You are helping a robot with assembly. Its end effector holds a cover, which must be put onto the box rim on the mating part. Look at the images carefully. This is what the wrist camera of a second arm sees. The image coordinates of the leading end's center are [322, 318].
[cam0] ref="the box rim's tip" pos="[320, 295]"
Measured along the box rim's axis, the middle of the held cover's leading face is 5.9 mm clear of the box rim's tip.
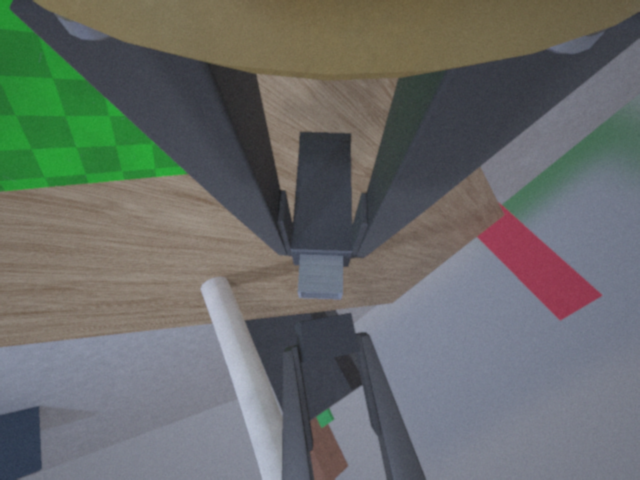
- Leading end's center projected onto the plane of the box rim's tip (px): [322, 304]
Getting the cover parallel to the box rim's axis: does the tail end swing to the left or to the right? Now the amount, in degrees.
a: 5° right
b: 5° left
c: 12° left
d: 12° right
c
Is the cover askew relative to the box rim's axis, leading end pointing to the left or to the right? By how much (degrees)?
Left, 12°
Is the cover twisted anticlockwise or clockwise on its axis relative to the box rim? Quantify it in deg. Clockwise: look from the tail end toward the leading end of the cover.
Clockwise, 12°
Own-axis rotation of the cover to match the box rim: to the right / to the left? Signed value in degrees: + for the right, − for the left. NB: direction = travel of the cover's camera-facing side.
-12
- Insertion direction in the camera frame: [0.03, -0.90, 0.43]
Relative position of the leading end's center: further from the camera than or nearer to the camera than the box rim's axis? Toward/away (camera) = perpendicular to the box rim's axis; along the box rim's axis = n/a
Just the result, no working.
Further
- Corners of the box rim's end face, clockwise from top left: [297, 291], [342, 293], [341, 299], [299, 298]
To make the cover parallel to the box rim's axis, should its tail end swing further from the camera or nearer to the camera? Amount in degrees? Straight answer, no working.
Nearer, 9°
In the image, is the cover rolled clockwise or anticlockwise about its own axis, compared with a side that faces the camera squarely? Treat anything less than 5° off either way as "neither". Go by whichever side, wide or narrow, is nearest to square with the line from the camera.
Clockwise
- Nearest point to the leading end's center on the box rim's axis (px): [319, 311]
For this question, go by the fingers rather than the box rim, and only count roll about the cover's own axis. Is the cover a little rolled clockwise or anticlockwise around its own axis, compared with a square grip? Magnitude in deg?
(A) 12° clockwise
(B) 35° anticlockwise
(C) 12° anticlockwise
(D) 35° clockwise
A
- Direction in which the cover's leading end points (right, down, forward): [-0.18, -0.94, 0.29]
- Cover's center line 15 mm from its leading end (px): [329, 356]
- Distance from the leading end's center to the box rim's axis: 13 mm
